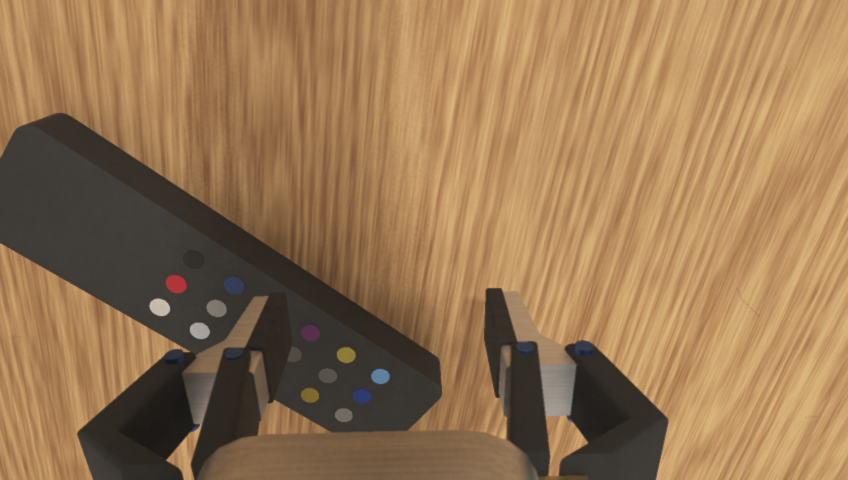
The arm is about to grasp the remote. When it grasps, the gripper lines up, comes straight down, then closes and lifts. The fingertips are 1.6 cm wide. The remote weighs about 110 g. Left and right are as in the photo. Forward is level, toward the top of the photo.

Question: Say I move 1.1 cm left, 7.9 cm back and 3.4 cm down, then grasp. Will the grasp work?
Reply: No.
